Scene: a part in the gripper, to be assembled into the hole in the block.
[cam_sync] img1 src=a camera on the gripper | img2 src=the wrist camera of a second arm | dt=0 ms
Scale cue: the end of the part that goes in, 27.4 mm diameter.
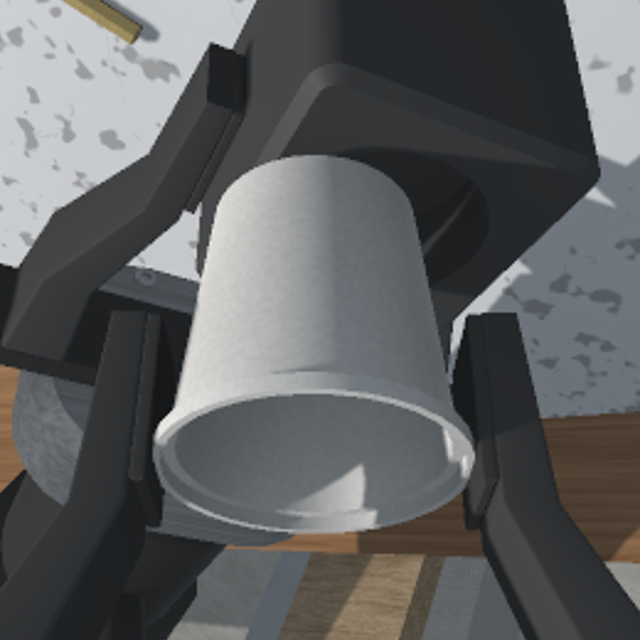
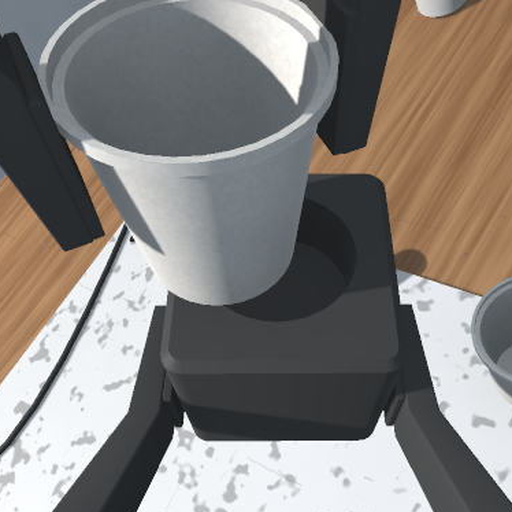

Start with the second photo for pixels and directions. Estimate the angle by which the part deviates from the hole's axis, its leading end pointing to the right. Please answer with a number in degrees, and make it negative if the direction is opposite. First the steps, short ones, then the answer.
Leading end at (221, 243)
30 mm back along its center line: (198, 106)
If it were straight, that would be at (198, 106)
The difference has a component of 0.0 px to the left
At about 7.26 px/mm, that's 0.0 / 7.26 = 0.0 mm
Its back end leans asin(0.0 / 30) = 0° that way
Answer: 0

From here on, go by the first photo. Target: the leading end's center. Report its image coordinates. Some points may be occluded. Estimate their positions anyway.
(314, 227)

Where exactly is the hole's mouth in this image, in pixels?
(381, 229)

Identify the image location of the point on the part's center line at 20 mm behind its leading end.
(313, 348)

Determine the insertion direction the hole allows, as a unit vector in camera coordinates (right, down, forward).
[0.01, -0.85, 0.53]

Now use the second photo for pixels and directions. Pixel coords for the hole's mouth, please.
(277, 253)

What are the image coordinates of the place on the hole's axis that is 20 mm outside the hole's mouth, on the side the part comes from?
(275, 176)

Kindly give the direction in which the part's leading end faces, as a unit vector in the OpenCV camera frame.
[-0.01, 0.49, 0.87]

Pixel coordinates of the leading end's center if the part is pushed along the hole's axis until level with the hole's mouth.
(223, 254)

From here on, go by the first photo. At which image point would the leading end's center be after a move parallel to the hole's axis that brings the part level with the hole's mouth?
(314, 209)
